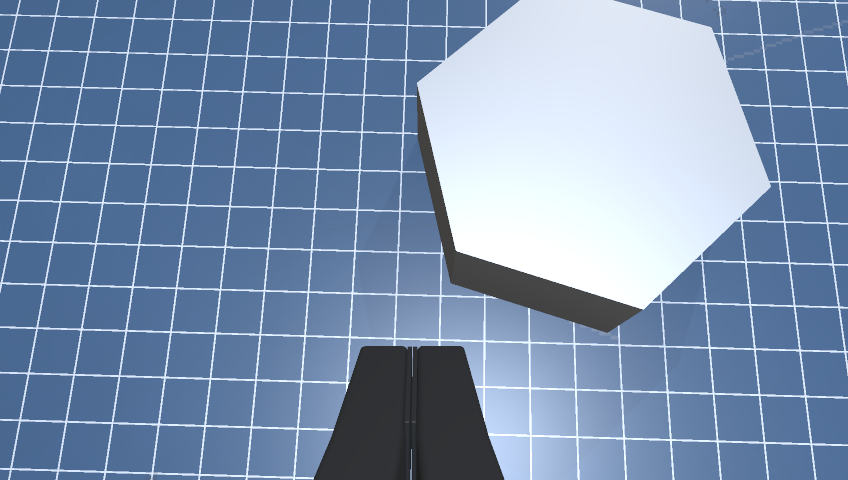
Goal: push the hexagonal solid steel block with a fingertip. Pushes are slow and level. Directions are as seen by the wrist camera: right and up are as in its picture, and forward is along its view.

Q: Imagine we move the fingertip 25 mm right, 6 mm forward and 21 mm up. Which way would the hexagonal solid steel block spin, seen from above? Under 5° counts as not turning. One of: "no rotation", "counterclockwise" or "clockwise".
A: counterclockwise
